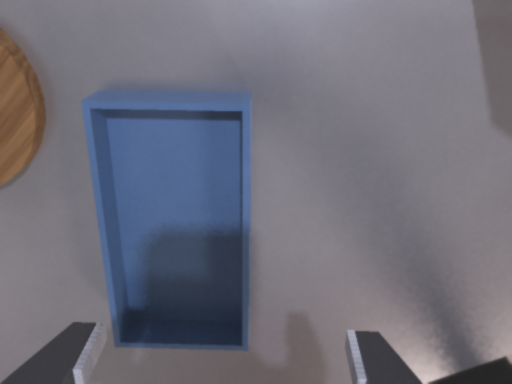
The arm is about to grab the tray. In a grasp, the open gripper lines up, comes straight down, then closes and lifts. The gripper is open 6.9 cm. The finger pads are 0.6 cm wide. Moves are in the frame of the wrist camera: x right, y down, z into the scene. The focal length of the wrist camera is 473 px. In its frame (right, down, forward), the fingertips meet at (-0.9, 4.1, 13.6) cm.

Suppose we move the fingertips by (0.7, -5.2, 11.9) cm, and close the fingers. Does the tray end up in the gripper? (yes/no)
no

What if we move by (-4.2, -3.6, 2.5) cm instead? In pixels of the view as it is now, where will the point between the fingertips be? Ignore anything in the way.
(106, 205)

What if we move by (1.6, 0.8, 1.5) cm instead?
(277, 344)

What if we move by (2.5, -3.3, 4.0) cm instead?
(298, 212)

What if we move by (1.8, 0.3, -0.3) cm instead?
(289, 346)

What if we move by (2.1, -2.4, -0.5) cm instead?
(301, 254)

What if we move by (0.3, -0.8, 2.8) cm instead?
(240, 286)
